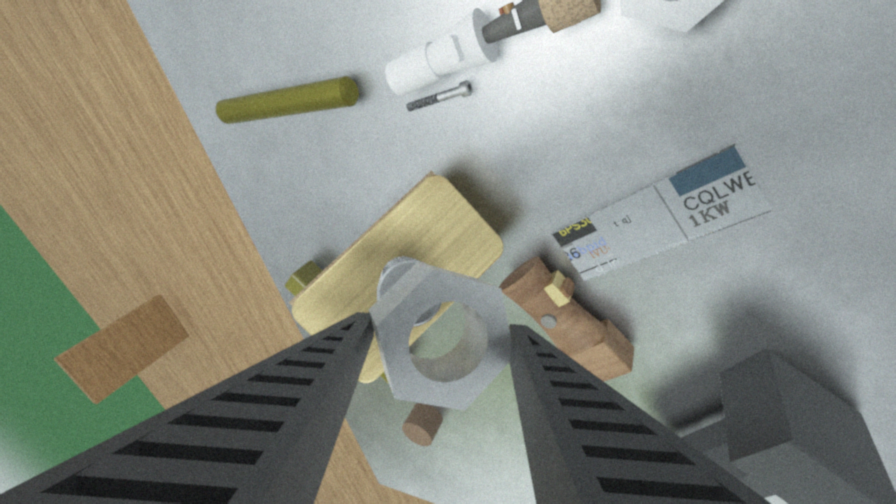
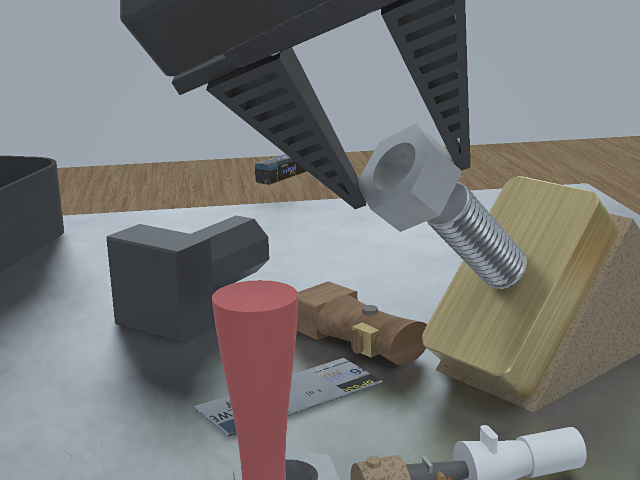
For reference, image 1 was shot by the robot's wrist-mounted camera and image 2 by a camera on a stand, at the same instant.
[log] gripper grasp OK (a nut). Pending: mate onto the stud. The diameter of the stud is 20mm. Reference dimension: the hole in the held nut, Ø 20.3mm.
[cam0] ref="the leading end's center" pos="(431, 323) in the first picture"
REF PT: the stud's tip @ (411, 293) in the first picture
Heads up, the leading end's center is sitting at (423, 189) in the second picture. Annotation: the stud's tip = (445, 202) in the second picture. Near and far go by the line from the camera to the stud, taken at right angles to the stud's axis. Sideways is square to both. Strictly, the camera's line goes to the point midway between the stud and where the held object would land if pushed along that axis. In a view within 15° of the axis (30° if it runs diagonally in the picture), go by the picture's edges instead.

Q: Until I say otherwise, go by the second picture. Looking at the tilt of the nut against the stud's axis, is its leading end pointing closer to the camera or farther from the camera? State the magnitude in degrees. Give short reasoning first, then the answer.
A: If it were straight, the nut would be seen about 46° from end-on
It's seen about 54° from end-on
Its rear end leans 54 - 46 = 8° farther from the camera, so its leading end points closer to the camera
So: Closer, 8 deg
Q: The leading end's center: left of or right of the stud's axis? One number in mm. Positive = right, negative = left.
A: -2.7
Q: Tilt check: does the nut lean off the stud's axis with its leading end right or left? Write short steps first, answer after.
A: Leading end at (423, 189)
10 mm back along its center line: (406, 176)
If it were straight, that would be at (409, 175)
The difference has a component of 3.1 px left
At about 2.73 px/mm, that's 3.1 / 2.73 = 1.1 mm
Its rear end leans asin(1.1 / 10) = 6° that way, so its leading end points right
So: Right
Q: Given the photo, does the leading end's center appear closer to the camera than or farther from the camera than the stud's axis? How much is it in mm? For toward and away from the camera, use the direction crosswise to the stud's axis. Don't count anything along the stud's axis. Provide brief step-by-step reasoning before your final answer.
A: Leading end at (423, 189), stud at (445, 202)
Gap along the axis ≈ 3.1 mm
Pushed straight on, it lands at (427, 194)
Its miss has a component of 18.6 px farther from the camera
Scale that way ≈ 1.9 px/mm
Offset = 18.6 / 1.9 = 9.8 mm
So: Farther, 9.8 mm
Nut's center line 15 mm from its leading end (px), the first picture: (447, 339)
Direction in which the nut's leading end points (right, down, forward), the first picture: [-0.29, -0.09, 0.95]
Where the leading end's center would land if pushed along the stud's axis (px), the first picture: (430, 321)
